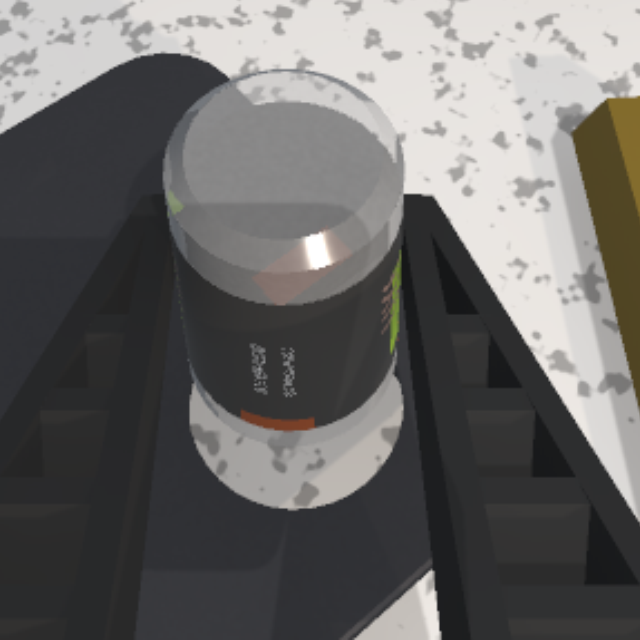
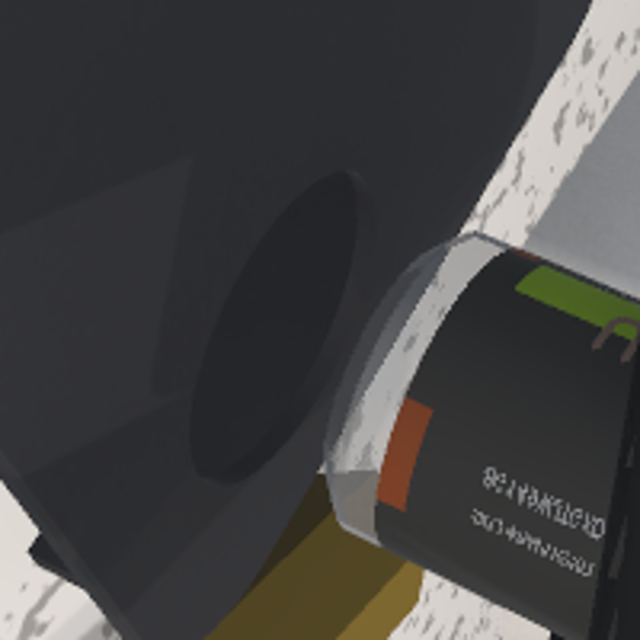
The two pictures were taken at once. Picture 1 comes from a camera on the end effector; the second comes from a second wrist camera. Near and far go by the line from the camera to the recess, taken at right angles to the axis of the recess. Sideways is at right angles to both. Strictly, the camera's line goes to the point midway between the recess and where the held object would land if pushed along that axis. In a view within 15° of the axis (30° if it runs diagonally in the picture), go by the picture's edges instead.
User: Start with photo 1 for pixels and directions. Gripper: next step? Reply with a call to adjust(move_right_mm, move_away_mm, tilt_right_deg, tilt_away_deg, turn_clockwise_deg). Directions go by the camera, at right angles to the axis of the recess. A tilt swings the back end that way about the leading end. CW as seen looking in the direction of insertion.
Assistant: adjust(0.0, -0.7, 0, 0, 0)
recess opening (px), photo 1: (295, 397)
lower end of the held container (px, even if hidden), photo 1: (292, 351)
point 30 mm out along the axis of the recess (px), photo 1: (285, 247)
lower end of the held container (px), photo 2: (395, 368)
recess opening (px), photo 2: (289, 326)
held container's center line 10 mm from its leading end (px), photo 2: (514, 423)
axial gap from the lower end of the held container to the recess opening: 0.9 cm
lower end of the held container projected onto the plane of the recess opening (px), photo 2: (294, 323)
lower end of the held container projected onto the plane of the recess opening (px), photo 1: (295, 391)
